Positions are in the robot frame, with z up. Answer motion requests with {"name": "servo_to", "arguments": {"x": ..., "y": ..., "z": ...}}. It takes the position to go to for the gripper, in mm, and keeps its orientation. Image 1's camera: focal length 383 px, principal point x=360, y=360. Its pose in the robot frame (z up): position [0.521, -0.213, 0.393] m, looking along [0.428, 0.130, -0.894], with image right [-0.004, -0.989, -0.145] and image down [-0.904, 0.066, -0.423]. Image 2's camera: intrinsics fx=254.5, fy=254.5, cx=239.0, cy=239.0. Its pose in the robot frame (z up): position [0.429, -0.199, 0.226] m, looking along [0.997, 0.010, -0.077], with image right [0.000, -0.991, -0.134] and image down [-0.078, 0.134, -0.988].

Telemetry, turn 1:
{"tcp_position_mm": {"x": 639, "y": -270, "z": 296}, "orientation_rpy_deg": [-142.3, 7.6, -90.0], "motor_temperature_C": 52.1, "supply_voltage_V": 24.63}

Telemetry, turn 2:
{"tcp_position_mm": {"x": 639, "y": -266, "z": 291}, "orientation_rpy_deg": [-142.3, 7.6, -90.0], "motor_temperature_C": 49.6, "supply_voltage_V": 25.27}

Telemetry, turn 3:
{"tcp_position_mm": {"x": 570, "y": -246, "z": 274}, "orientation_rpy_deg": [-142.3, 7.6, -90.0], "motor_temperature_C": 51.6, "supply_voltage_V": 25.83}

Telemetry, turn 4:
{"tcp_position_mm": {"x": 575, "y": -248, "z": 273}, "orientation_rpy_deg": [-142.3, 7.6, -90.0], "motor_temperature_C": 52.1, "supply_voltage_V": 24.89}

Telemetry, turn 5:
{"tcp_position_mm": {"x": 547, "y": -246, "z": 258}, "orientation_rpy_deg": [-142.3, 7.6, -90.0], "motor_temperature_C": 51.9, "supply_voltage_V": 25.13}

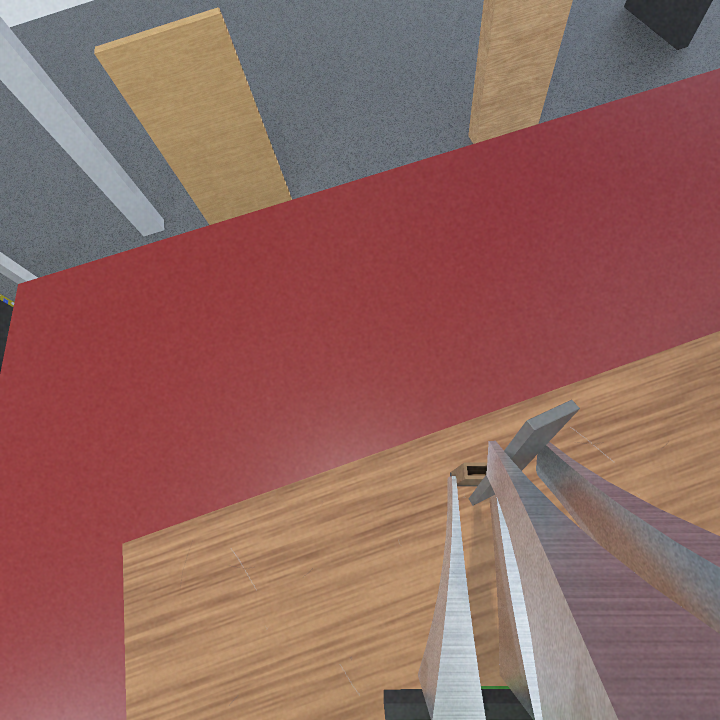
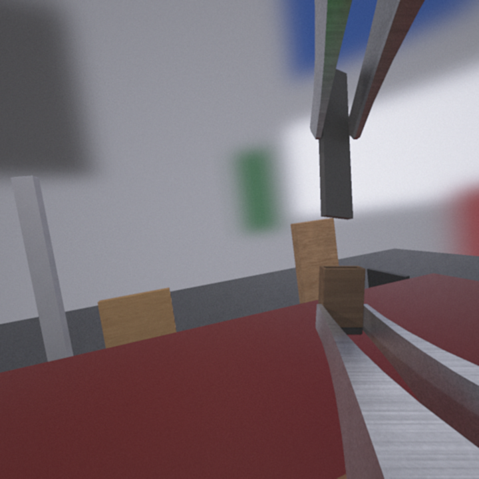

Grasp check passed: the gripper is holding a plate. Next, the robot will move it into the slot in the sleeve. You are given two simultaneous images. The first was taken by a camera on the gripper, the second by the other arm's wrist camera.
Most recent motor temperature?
51.9 C
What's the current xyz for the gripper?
{"x": 547, "y": -246, "z": 258}
